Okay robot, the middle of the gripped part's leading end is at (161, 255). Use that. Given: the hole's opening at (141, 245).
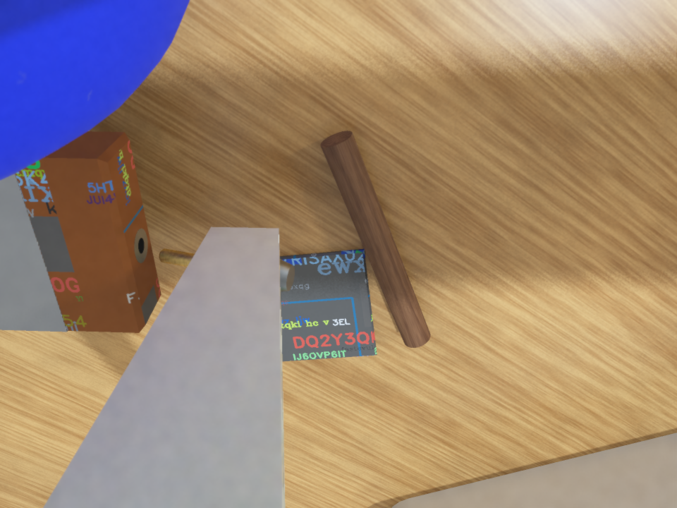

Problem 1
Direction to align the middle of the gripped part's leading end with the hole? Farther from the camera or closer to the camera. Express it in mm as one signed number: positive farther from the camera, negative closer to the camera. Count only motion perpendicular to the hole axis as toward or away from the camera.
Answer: -7
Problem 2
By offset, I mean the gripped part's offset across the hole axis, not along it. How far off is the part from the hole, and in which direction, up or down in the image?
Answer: 2 mm down
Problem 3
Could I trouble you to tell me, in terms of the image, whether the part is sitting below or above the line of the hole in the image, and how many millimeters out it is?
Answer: Below, 2 mm
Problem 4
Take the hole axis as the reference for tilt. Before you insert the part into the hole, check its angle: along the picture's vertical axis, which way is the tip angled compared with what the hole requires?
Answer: Up
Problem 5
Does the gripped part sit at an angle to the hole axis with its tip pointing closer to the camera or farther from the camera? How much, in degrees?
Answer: farther, 10°
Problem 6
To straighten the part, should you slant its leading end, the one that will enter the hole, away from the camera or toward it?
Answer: toward
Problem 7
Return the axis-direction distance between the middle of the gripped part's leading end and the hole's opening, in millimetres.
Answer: 3 mm
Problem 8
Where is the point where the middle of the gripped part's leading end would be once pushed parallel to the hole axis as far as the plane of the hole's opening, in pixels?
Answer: (150, 254)
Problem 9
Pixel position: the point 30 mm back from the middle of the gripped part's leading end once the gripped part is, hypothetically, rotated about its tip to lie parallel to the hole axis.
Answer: (267, 257)
